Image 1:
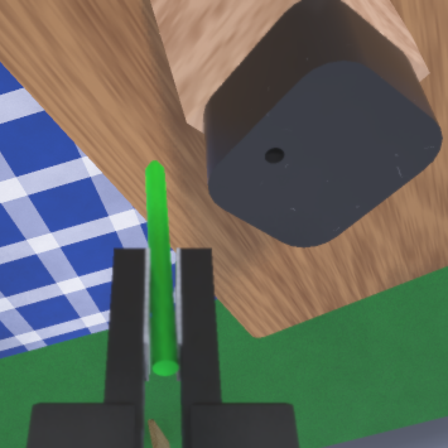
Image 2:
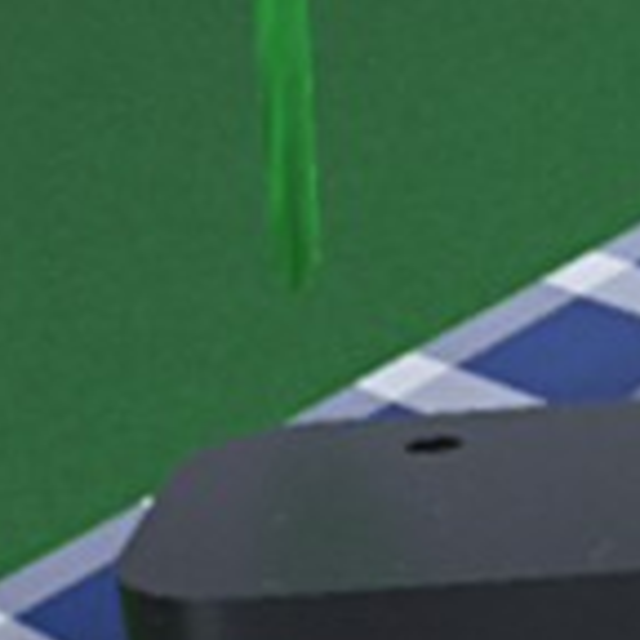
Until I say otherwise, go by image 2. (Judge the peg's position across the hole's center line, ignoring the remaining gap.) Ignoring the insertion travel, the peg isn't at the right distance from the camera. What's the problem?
It's too far from the camera.
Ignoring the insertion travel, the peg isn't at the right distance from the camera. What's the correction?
Bring it closer to the camera.
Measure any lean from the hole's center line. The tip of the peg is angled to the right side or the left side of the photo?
It is angled to the left side.
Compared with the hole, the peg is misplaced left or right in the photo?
Left
